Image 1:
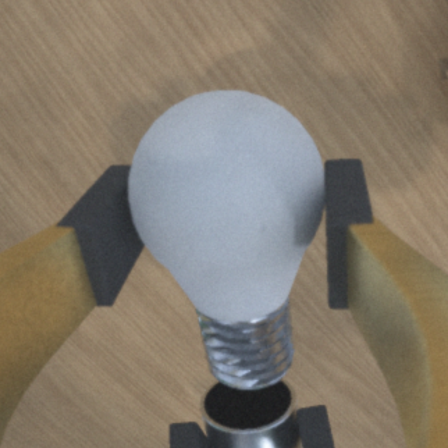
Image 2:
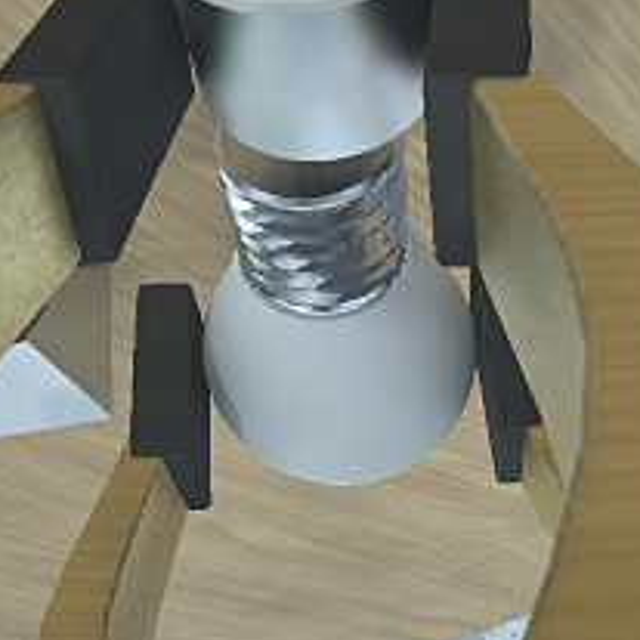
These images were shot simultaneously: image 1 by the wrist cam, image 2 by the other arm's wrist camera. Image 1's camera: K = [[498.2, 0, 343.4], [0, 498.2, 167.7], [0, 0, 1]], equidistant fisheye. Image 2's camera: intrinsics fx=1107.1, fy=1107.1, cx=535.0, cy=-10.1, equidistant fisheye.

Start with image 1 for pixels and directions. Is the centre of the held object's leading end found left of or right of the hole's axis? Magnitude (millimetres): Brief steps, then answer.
Leading end at (251, 360), hole at (247, 399)
Gap along the axis ≈ 15.3 mm
Pushed straight in, it lands at (257, 398)
Its miss has a component of 10.1 px right
Scale that way ≈ 3.24 px/mm
Offset = 10.1 / 3.24 = 3.1 mm
Answer: right, 3.1 mm

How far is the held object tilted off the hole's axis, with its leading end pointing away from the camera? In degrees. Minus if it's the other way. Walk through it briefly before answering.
Leading end at (251, 360)
50 mm back along its center line: (229, 208)
If it were straight, that would be at (230, 197)
The difference has a component of 9.0 px toward the camera
At about 1.25 px/mm, that's 9.0 / 1.25 = 7.2 mm
Its rear end leans asin(7.2 / 50) = 8° that way, so its leading end points away from the camera
Answer: 8
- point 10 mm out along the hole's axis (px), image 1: (243, 374)
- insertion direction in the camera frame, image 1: [0.03, 0.97, 0.25]
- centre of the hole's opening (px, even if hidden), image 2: (320, 57)
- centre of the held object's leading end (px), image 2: (307, 129)
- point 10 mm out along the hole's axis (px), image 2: (327, 105)
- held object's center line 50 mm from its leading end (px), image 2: (337, 333)
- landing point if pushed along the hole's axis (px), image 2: (294, 57)
